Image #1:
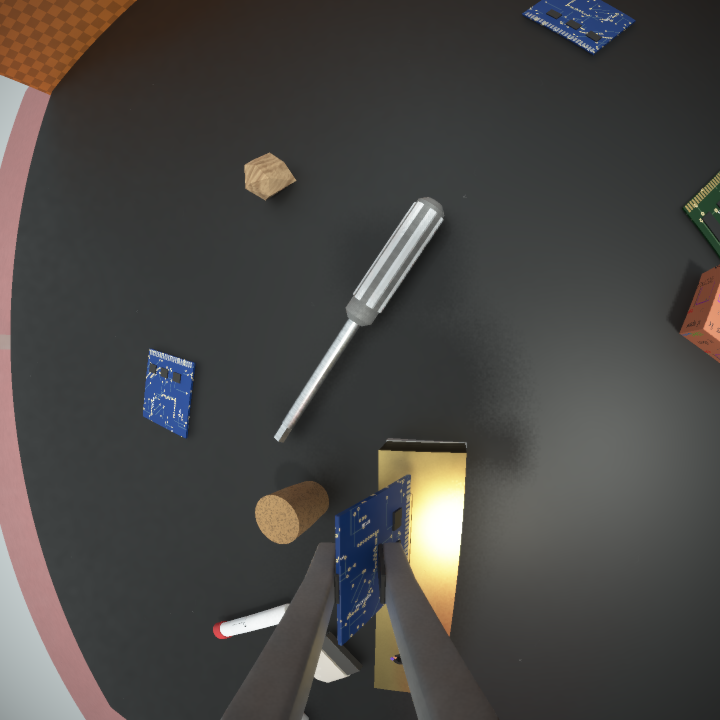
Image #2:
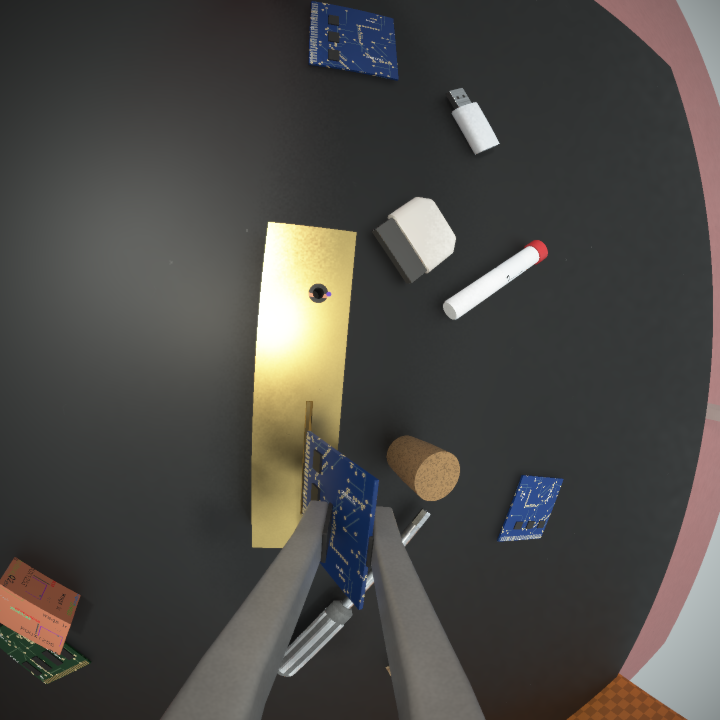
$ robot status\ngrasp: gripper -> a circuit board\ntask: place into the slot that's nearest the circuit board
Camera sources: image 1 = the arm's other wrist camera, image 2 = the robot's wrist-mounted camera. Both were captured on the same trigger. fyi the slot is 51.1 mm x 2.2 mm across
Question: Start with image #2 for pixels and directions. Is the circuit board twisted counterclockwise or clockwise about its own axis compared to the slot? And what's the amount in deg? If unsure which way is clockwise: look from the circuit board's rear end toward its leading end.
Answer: 0 degrees
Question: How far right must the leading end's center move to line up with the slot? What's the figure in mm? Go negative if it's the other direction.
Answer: 3.2
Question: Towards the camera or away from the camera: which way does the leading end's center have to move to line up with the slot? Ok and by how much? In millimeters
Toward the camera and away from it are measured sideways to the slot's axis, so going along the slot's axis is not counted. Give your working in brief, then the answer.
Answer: Image #2: leading end at [305, 488], slot at [306, 460]
Image #1: leading end at [407, 531], slot at [407, 547]
Let g be the gap along the axis, d the offset away from image #2's camera, and s the offset to the right in image #2
s ≈ -3.2 mm
In image #2 it looks 11.1 mm out along the axis: 0.37 g + 0.93 d + 0.02 s = 11.1
In image #1 it looks -6.8 mm out along the axis: 0.47 g - 0.77 d + 0.42 s = -6.8
Solving: g = 4.9 mm, d = 10.1 mm
Answer: towards, 10.1 mm
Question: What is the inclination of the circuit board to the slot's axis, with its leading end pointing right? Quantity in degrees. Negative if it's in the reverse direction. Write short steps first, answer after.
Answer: Leading end at [305, 488]
30 mm back along its center line: [337, 522]
If it were straight, that would be at [314, 523]
The difference has a component of 23.5 px right
At about 2.85 px/mm, that's 23.5 / 2.85 = 8.2 mm
Its rear end leans asin(8.2 / 30) = 16° that way, so its leading end points left
Answer: -16
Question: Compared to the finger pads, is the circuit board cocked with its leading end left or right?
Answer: left
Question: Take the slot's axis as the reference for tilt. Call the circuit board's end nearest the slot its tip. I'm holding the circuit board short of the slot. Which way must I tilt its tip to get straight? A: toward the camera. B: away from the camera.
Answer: B
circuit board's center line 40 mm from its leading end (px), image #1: [356, 573]
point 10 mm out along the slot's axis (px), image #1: [403, 558]
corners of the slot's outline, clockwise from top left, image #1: [406, 494], [411, 494], [407, 594], [402, 594]
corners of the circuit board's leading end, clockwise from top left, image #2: [306, 432], [310, 432], [304, 537], [301, 537]
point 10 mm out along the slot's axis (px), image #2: [308, 469]
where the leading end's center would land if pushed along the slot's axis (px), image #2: [304, 483]
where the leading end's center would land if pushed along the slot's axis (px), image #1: [408, 526]
